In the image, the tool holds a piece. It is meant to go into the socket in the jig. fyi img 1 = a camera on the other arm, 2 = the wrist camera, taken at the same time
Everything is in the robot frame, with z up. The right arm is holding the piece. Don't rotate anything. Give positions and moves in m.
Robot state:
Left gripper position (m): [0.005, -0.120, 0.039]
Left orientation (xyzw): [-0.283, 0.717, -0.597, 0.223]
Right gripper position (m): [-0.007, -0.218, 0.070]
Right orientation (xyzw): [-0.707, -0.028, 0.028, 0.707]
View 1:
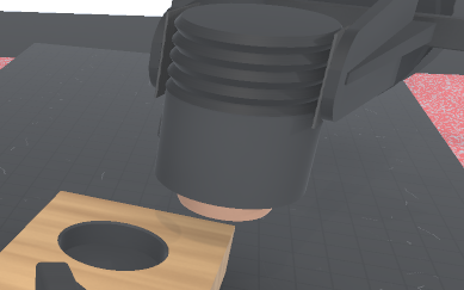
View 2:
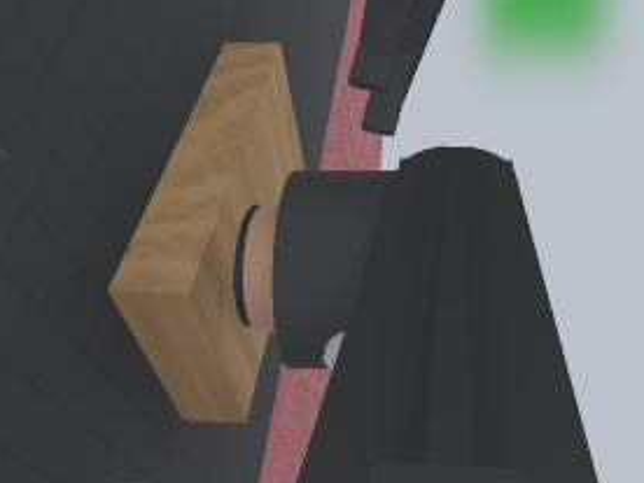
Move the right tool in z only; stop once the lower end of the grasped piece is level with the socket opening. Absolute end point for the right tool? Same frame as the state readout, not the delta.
[-0.007, -0.218, 0.058]
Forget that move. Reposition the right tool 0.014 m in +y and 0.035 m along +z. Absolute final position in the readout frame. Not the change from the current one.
[-0.007, -0.204, 0.105]
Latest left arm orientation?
[-0.283, 0.717, -0.597, 0.223]
